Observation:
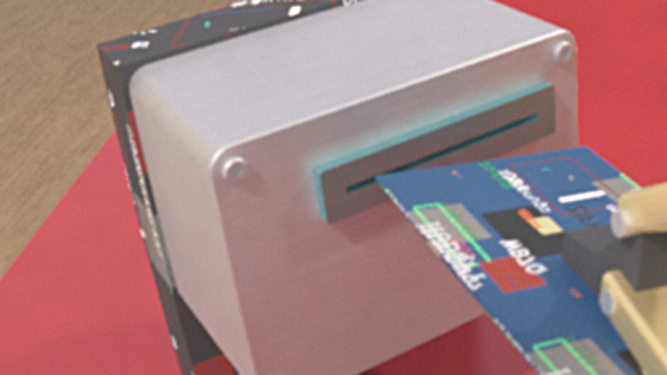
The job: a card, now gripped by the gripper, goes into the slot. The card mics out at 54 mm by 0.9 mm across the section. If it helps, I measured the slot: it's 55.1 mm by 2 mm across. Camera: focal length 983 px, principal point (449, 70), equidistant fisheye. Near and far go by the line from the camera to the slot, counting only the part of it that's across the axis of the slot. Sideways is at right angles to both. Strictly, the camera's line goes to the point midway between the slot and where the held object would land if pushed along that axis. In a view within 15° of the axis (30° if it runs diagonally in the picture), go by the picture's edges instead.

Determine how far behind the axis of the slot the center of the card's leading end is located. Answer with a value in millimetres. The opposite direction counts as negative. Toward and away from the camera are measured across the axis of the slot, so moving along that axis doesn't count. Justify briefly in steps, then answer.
Tip at (485, 161), slot at (447, 151)
Gap along the axis ≈ 11.9 mm
Pushed straight in, it lands at (456, 143)
Its miss has a component of 3.7 px away from the viewer
Scale that way ≈ 3.13 px/mm
Offset = 3.7 / 3.13 = 1.2 mm
=> 1.2
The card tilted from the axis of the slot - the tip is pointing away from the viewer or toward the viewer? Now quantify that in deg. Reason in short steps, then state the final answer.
If it were straight, the card would be seen about 44° from end-on
It's seen about 38° from end-on
Its rear end leans 44 - 38 = 6° toward the viewer, so its tip points away from the viewer
=> 6° away
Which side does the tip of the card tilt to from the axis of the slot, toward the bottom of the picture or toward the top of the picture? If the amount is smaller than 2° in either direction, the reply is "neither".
Up
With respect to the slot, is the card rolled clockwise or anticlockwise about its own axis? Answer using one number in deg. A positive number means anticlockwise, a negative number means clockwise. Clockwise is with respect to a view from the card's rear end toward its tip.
-9
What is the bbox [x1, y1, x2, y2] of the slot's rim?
[347, 112, 536, 194]
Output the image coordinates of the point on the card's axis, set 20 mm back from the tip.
(527, 200)
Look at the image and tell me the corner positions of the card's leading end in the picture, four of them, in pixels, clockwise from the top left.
(381, 174), (580, 146), (580, 149), (381, 178)
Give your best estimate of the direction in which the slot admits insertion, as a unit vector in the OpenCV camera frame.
[-0.57, -0.29, 0.77]
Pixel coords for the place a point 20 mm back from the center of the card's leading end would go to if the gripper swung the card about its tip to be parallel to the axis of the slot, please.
(541, 195)
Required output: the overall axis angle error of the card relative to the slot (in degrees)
10
